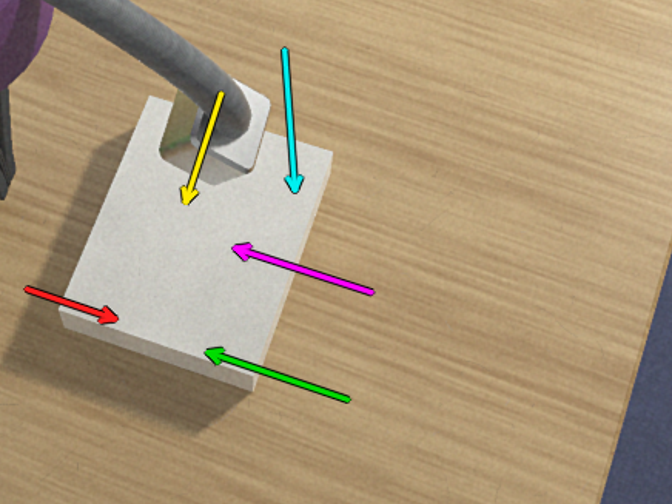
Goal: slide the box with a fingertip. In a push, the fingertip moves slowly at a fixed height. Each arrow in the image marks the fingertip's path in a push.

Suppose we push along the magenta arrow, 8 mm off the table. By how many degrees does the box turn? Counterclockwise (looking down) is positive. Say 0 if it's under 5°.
0

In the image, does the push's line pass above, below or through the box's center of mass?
Through it

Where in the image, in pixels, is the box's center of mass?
[199, 239]

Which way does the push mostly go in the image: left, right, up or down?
left
